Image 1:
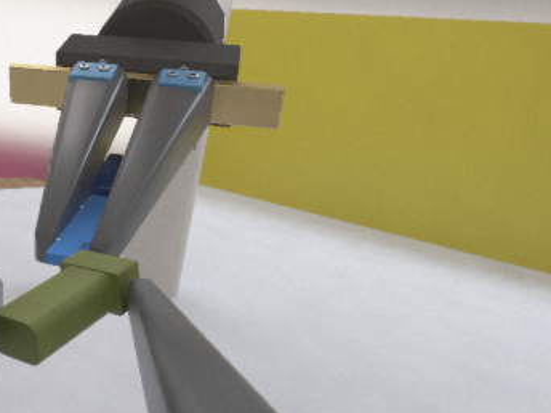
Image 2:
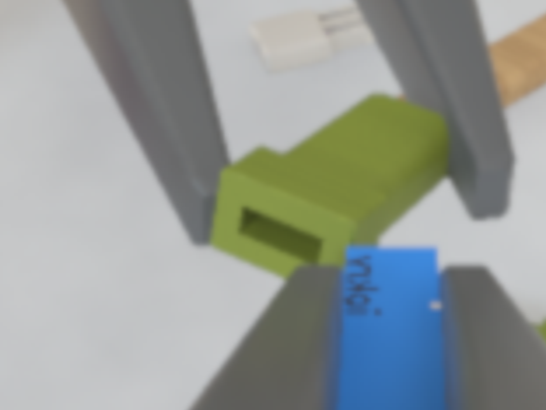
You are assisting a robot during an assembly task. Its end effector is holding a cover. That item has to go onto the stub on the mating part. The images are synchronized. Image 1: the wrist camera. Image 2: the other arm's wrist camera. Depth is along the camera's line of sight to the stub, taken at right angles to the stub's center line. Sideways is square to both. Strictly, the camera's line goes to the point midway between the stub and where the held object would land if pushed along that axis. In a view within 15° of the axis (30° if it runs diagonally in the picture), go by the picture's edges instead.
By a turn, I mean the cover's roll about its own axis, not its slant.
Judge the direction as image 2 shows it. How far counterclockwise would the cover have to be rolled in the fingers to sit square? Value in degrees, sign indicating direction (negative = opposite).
10
